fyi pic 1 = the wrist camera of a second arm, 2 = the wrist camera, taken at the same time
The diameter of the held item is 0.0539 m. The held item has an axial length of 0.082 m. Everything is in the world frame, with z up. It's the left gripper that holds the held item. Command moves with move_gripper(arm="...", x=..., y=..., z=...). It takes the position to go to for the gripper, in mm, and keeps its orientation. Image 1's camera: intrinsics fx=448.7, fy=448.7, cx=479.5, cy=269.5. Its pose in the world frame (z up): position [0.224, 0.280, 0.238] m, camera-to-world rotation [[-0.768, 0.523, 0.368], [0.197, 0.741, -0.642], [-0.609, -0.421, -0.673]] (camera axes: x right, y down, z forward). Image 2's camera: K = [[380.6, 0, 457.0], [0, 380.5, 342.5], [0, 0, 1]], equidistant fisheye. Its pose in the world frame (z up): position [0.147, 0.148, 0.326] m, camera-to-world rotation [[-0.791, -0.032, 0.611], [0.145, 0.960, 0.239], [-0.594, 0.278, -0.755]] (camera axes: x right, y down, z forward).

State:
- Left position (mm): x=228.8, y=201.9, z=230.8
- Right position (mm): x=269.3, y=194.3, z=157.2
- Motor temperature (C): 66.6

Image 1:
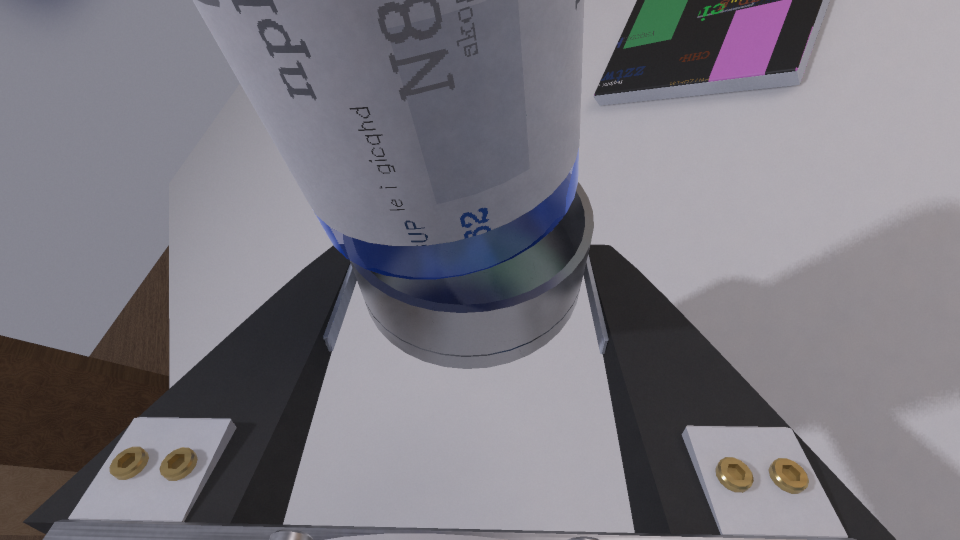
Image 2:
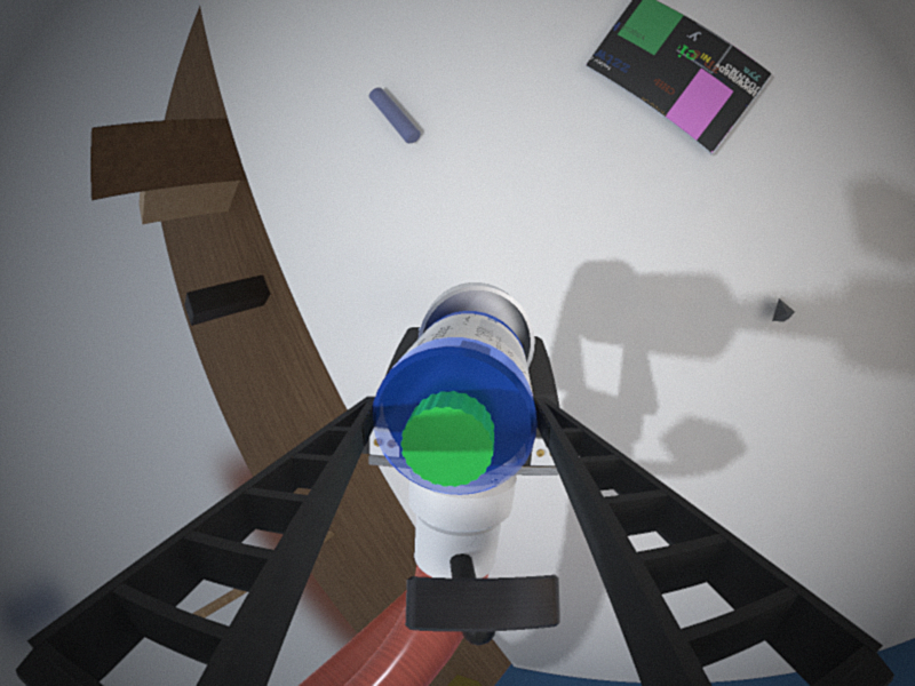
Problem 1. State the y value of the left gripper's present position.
201.9
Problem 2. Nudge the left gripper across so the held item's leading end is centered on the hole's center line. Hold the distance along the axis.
move_gripper(arm="left", x=225.1, y=195.8, z=228.0)
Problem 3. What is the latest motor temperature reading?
66.6 C
